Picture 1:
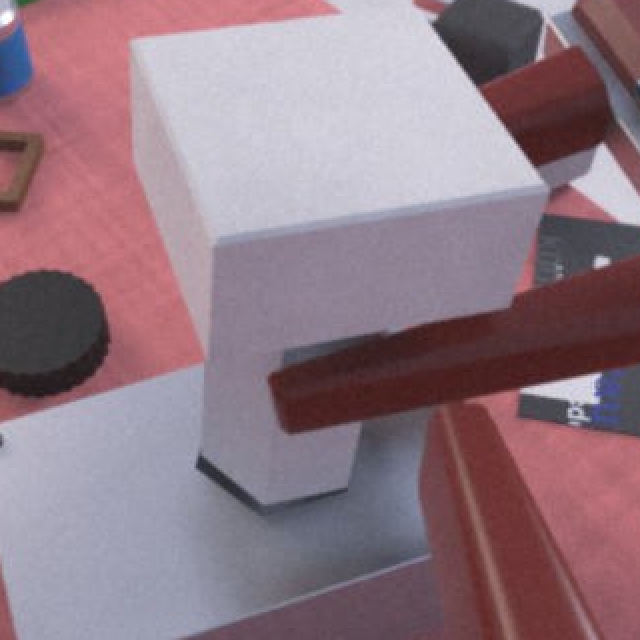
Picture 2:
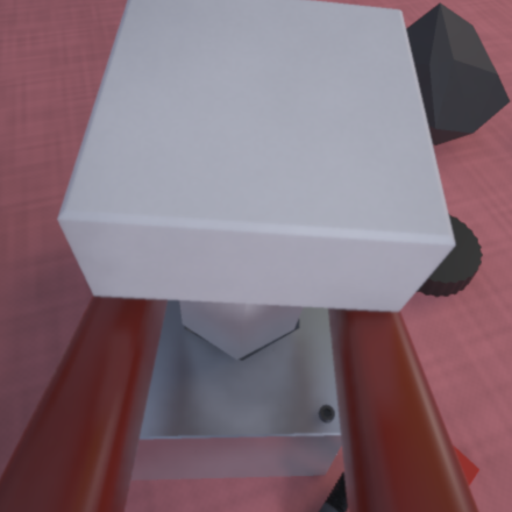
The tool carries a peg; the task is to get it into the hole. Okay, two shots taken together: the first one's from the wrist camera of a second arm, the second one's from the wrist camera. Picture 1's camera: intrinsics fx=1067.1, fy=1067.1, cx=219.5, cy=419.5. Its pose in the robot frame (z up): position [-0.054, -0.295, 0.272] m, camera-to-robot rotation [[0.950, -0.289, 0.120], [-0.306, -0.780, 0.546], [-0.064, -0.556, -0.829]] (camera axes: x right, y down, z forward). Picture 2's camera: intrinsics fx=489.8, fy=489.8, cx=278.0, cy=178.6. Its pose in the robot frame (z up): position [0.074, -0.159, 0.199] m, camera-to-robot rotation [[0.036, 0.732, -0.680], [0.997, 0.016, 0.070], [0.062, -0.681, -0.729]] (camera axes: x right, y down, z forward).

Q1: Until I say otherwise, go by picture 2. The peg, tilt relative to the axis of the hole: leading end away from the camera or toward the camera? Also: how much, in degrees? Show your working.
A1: Leading end at (240, 296)
50 mm back along its center line: (250, 219)
If it were straight, that would be at (241, 199)
The difference has a component of 18.5 px toward the camera
At about 3.0 px/mm, that's 18.5 / 3.0 = 6.2 mm
Its upper end leans asin(6.2 / 50) = 7° that way, so its leading end points away from the camera
=> Away, 7°

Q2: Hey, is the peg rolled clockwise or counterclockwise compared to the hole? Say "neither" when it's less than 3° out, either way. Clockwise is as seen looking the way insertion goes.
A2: neither

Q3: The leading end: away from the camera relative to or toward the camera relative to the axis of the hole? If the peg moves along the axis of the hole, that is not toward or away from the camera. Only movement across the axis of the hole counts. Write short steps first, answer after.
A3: Picture 2: leading end at (240, 296), hole at (242, 298)
Picture 1: leading end at (282, 437), hole at (278, 441)
Let g be the gap along the axis, d the offset away from picture 2's camera, and s the offset to the right in picture 2
s ≈ -0.8 mm
In picture 2 it looks 0.7 mm out along the axis: 0.49 g + 0.87 d = 0.7
In picture 1 it looks 1.0 mm out along the axis: 0.54 g - 0.26 d + 0.8 s = 1.0
Solving: g = 2.7 mm, d = -0.7 mm
=> Toward

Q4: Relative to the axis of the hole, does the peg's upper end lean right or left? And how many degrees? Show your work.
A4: Leading end at (240, 296)
50 mm back along its center line: (250, 219)
If it were straight, that would be at (241, 199)
The difference has a component of 9.4 px right
At about 3.89 px/mm, that's 9.4 / 3.89 = 2.4 mm
Its upper end leans asin(2.4 / 50) = 3° that way, so its leading end points left
=> Right, 3°

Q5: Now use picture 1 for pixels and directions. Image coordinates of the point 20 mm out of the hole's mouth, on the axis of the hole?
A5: (276, 395)

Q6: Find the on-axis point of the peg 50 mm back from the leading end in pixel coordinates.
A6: (302, 291)

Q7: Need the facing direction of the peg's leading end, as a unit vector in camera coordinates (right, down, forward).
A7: [-0.04, 0.62, 0.78]

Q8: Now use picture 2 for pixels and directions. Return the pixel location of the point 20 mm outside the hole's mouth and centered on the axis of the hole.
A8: (243, 266)

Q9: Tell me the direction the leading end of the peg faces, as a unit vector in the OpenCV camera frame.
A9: [-0.11, 0.58, 0.80]

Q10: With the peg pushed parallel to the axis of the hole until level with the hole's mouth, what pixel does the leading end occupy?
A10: (240, 300)

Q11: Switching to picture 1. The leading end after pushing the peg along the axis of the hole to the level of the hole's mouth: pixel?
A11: (282, 443)

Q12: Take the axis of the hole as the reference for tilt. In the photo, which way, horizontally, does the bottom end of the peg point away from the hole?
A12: Left

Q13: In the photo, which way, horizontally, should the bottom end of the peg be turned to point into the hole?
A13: Right

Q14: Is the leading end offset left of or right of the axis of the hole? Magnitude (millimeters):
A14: Right, 1.0 mm
